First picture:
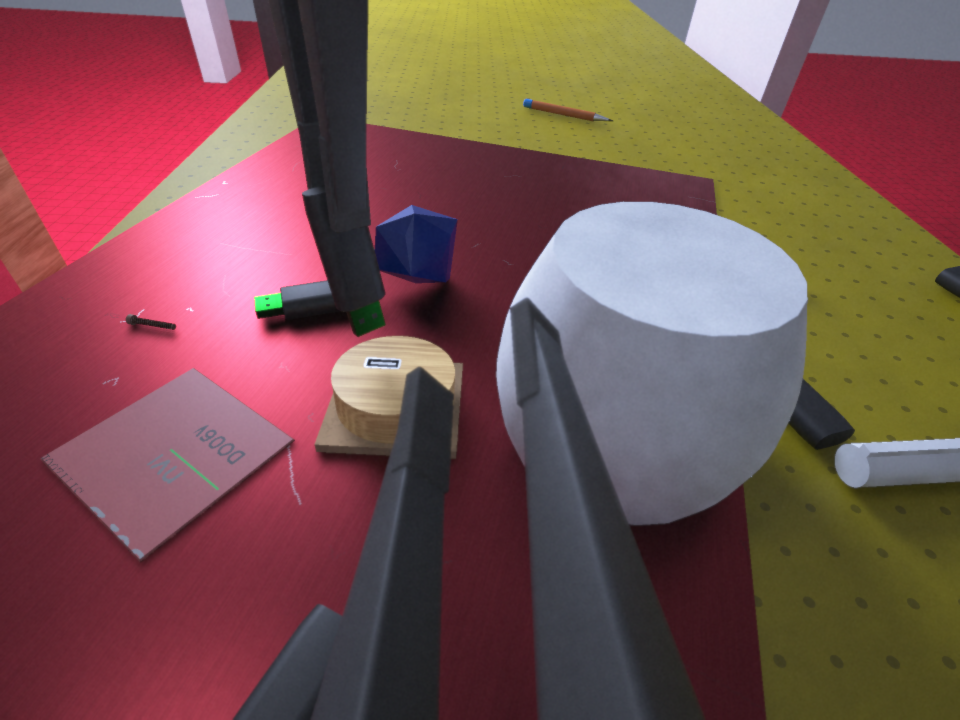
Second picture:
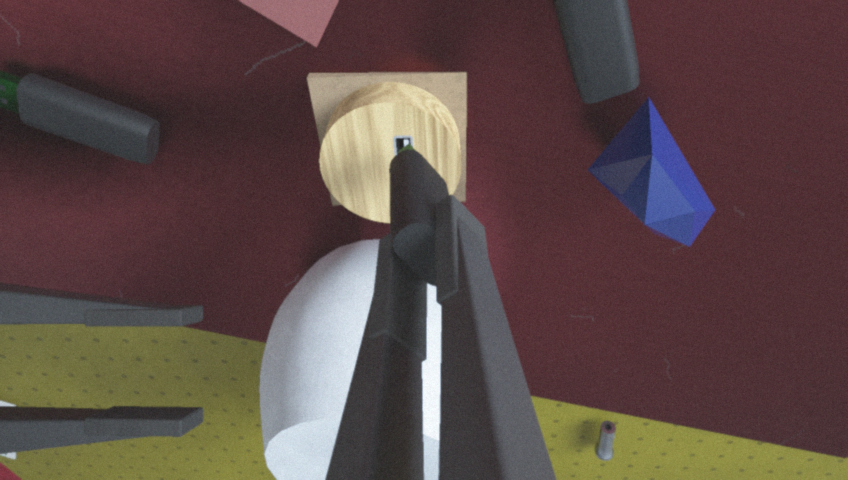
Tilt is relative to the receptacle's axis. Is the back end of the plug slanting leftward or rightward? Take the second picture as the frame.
It slants rightward.
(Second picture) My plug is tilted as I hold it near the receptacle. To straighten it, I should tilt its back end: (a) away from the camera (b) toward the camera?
a
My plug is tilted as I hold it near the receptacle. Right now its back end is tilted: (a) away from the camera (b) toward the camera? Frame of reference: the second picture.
b
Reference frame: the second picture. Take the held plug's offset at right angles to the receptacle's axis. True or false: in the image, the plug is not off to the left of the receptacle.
True
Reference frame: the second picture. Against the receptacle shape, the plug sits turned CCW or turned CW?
CCW
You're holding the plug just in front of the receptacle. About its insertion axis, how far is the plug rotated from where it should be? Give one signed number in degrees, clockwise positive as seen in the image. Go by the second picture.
-37°
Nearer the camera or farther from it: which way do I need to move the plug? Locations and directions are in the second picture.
Farther from it.
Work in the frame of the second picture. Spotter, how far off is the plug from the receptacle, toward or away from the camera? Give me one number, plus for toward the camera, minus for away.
+5.4 mm
